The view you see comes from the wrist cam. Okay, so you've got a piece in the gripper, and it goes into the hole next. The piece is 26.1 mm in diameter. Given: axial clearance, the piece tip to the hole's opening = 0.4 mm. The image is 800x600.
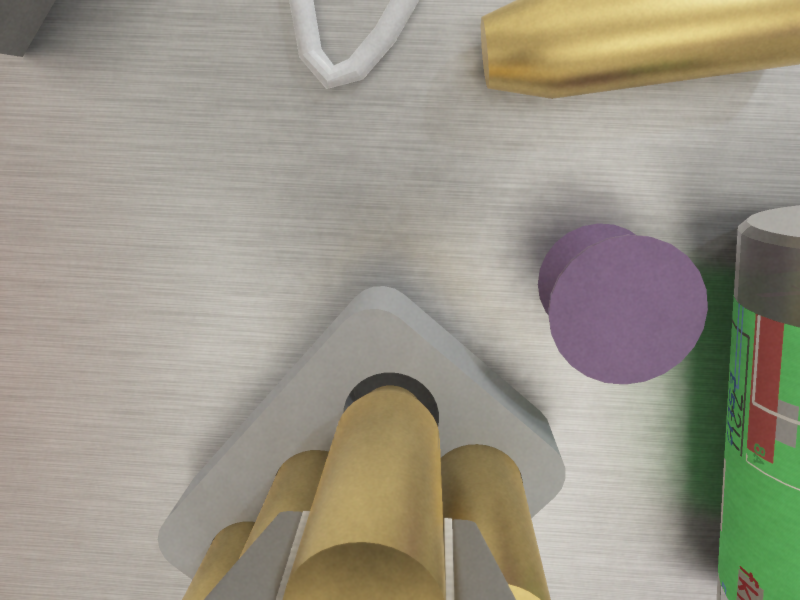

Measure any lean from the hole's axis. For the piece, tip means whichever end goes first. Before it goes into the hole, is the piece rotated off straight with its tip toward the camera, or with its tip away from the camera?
It's rotated with its tip away from the camera.

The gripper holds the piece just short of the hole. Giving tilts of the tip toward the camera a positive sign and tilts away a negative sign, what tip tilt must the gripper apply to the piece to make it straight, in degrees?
+1.8°

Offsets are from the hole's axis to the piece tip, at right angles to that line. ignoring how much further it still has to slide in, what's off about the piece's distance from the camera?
it's too close

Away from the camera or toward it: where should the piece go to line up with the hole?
Away from it
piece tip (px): [391, 414]
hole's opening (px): [391, 417]
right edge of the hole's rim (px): [438, 424]
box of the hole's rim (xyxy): [343, 372, 438, 460]
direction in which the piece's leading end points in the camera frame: [0.04, -0.24, 0.97]
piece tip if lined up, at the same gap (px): [390, 417]
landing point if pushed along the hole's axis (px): [391, 413]
